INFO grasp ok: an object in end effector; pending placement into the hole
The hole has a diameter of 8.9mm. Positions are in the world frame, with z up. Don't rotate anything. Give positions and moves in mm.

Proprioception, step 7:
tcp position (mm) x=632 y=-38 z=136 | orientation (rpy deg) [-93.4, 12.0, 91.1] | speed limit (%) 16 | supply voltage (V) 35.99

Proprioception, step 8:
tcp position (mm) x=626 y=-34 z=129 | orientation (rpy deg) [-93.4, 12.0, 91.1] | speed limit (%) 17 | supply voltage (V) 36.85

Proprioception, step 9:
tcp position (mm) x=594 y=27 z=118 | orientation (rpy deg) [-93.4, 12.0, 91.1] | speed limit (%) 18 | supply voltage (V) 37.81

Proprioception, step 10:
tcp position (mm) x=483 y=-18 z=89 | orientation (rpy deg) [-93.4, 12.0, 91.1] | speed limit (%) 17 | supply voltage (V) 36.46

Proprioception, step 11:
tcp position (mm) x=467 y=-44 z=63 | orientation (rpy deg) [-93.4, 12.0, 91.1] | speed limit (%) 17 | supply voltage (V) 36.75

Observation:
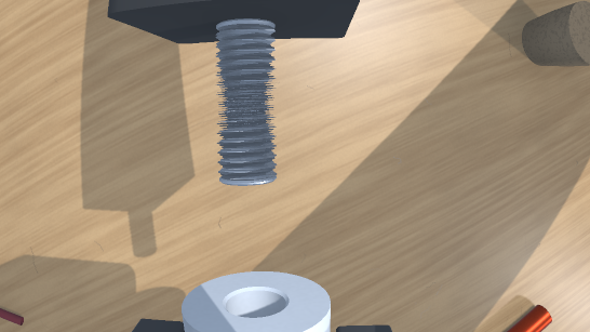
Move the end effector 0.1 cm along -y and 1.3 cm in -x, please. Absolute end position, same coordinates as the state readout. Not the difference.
x=454 y=-45 z=63
